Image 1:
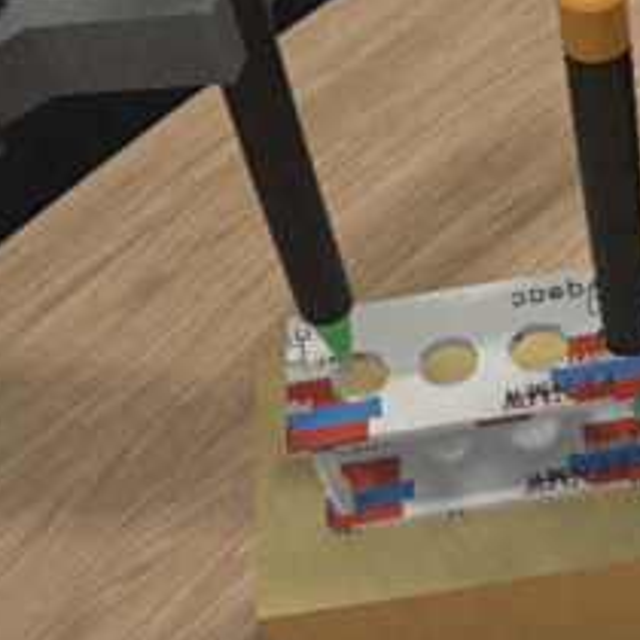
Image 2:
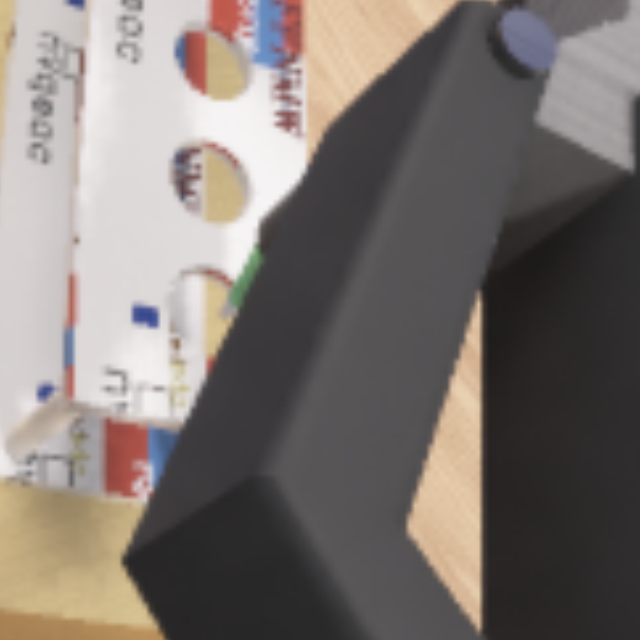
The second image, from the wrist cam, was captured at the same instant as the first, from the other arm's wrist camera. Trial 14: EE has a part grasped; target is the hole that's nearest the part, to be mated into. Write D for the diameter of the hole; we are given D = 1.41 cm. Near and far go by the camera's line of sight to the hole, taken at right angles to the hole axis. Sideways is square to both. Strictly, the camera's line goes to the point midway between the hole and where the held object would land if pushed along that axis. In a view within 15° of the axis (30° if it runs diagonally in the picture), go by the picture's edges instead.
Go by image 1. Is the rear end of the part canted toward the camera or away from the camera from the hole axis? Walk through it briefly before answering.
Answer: If it were straight, the part would be seen about 39° from end-on
It's seen about 41° from end-on
Its rear end leans 41 - 39 = 2° away from the camera, so its leading end points toward the camera
Answer: Away
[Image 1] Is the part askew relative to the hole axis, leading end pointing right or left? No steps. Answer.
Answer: Left
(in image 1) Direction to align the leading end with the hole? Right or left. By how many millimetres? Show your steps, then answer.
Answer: Leading end at (349, 370), hole at (358, 376)
Gap along the axis ≈ 3.1 mm
Pushed straight in, it lands at (352, 377)
Its miss has a component of 6.0 px left
Scale that way ≈ 4.19 px/mm
Offset = 6.0 / 4.19 = 1.4 mm
Answer: Right, 1.4 mm
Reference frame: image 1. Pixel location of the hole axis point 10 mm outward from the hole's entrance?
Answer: (348, 351)
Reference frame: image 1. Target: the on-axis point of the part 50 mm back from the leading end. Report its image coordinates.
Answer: (298, 221)
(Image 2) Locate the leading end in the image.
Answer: (223, 314)
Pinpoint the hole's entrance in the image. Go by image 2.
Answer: (213, 312)
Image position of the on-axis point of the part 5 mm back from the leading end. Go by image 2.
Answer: (238, 301)
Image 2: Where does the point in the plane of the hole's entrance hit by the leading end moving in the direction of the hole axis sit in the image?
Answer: (213, 321)
